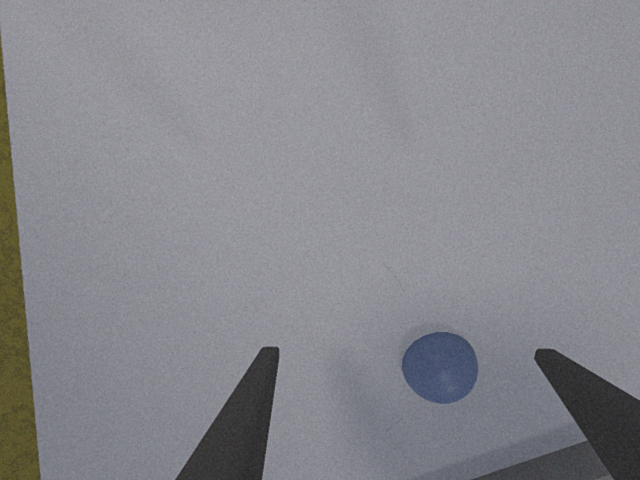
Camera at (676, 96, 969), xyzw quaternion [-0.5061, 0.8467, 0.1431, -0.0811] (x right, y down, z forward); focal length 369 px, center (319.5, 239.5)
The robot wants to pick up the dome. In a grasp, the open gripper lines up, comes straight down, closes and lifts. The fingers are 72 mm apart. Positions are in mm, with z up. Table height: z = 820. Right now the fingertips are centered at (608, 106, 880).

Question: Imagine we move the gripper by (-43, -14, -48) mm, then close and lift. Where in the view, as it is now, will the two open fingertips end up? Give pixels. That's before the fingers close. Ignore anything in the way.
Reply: (370, 347) and (537, 348)

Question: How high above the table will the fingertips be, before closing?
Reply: 12 mm

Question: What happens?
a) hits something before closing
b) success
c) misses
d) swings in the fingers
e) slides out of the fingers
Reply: c

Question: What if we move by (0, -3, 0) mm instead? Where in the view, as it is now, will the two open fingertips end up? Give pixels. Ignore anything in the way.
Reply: (288, 348) and (544, 350)

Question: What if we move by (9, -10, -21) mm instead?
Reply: (300, 280) and (522, 282)

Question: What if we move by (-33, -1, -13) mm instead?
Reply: (334, 400) and (546, 402)

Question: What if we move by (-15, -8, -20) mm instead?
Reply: (328, 338) and (538, 340)
